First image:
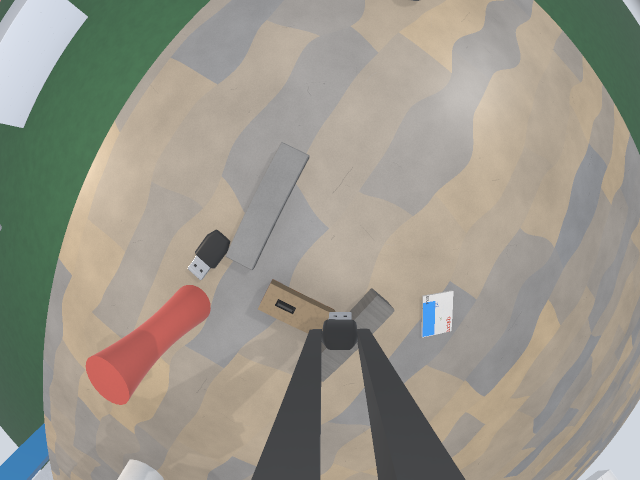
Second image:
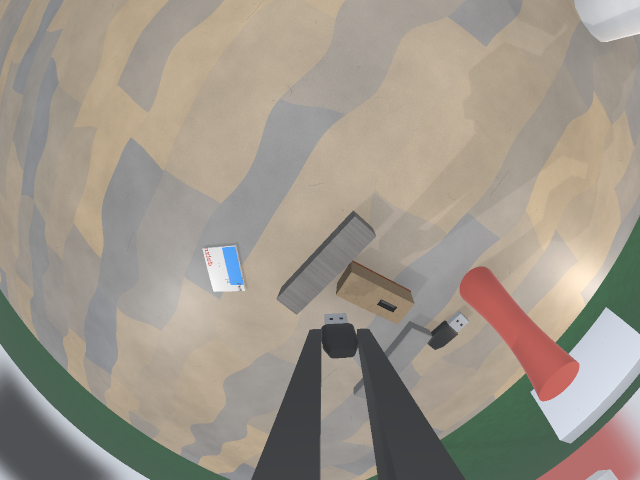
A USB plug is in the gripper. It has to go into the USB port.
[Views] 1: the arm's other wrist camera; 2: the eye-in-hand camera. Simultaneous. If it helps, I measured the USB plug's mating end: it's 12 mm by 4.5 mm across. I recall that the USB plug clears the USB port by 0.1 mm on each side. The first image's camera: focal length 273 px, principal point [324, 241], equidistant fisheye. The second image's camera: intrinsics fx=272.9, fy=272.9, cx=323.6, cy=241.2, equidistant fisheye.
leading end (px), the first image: [340, 315]
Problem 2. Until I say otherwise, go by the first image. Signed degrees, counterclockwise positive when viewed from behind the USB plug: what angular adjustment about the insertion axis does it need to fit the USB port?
-28
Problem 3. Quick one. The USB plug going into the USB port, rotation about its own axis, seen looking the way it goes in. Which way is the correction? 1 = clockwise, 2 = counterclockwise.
1
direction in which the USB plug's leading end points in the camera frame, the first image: [0.07, -0.16, 0.99]
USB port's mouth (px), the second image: [387, 306]
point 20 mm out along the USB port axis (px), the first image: [283, 317]
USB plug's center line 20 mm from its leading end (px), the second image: [339, 337]
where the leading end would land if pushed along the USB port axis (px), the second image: [336, 302]
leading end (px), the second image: [335, 316]
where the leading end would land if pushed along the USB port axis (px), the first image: [336, 308]
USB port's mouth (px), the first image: [285, 306]
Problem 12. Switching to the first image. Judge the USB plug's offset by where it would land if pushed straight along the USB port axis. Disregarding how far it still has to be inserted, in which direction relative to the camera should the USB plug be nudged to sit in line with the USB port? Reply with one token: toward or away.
toward
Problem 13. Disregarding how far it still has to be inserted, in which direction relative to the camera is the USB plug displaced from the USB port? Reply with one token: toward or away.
away
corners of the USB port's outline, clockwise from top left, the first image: [278, 298], [296, 307], [292, 314], [274, 305]
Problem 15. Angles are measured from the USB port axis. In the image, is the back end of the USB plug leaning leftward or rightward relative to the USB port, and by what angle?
Leftward, 10°
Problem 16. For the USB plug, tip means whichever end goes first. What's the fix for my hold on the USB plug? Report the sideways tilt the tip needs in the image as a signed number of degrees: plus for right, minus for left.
-10°
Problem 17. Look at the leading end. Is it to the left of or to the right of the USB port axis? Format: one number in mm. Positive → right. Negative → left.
30.1
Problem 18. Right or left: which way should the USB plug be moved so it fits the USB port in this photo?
left
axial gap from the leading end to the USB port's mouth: 14.2 mm
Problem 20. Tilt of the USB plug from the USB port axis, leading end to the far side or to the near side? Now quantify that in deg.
near side, 5°
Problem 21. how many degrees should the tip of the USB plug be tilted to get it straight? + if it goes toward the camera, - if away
-5°
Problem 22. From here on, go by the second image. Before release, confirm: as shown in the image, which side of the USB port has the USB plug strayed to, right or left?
Left
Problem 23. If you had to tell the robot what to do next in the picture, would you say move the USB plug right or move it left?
I'd say move it right.
